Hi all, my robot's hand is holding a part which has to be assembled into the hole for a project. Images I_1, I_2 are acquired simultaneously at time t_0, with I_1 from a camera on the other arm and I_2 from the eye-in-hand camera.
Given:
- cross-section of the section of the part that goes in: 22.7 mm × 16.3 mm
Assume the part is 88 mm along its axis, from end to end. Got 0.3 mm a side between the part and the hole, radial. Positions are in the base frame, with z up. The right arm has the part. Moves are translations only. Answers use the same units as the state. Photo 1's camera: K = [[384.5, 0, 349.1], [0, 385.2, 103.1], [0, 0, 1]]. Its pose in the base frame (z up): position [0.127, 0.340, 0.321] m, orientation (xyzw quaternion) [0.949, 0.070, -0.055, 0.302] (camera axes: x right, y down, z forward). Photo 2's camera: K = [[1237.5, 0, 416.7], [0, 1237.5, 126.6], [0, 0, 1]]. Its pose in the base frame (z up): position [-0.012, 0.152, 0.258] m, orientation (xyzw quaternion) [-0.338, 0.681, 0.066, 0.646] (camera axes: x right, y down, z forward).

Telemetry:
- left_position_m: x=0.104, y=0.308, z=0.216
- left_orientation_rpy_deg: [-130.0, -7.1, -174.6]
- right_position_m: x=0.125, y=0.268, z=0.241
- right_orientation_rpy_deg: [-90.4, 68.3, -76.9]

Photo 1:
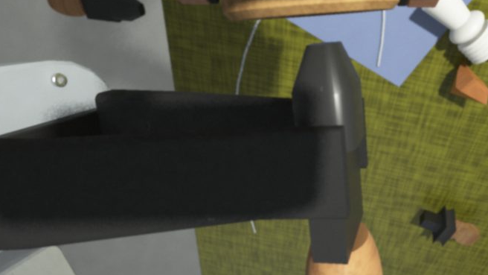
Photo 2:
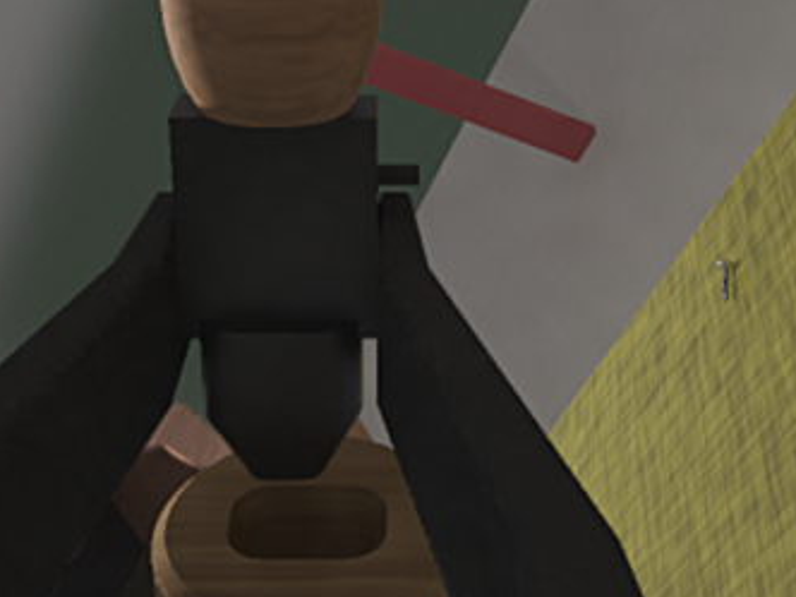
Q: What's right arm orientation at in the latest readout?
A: [-90.4, 68.3, -76.9]
